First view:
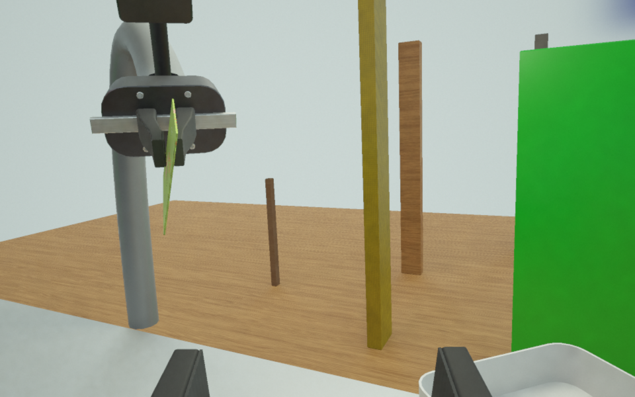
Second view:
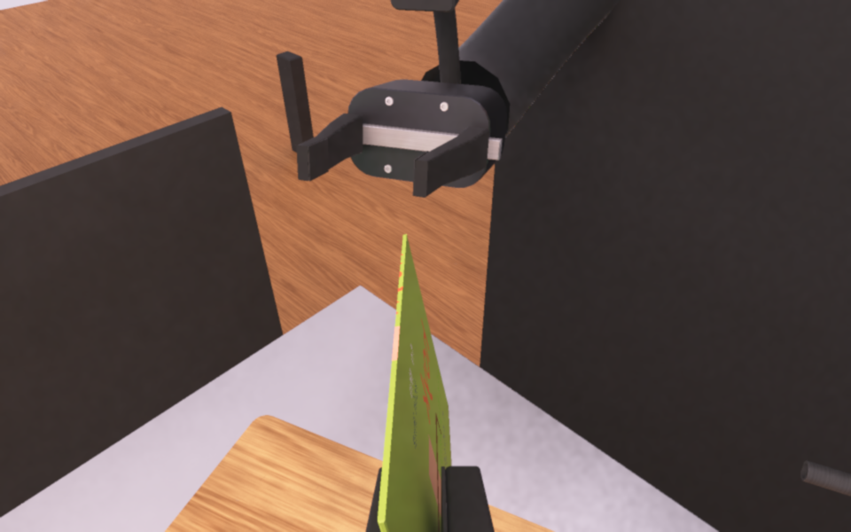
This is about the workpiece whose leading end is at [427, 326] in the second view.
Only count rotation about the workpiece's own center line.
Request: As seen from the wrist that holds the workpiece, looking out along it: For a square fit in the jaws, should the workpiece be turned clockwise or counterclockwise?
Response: clockwise
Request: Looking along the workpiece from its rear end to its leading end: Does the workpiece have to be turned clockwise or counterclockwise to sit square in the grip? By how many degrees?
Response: clockwise, 11 degrees
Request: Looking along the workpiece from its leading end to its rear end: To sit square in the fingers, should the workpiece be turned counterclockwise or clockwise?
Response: counterclockwise
